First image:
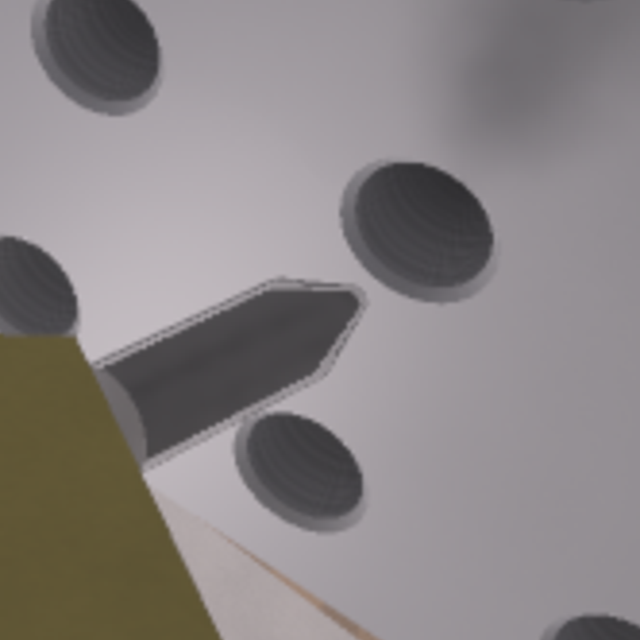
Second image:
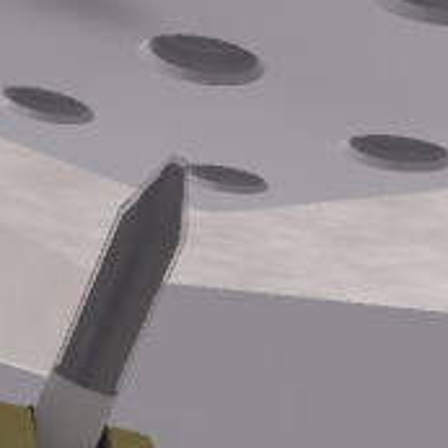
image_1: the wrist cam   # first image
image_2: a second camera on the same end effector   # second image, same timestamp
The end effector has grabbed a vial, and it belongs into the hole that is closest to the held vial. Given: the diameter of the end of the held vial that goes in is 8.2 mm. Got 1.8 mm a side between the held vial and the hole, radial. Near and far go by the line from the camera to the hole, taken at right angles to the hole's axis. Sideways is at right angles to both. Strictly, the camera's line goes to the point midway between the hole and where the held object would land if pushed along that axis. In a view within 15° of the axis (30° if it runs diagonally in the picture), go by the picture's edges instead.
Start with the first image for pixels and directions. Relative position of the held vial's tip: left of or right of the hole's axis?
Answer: left
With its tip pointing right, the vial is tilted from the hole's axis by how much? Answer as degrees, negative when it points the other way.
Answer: 19
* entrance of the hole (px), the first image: (418, 231)
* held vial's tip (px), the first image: (357, 298)
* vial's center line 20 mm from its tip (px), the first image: (173, 389)
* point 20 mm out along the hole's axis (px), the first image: (317, 369)
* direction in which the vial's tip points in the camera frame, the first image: [0.78, -0.24, 0.58]
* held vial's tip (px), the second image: (181, 157)
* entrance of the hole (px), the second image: (201, 61)
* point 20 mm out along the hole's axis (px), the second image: (161, 245)
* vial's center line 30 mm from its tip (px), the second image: (73, 407)
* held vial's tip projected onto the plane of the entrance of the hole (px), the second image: (201, 65)
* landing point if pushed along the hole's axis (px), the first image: (406, 232)
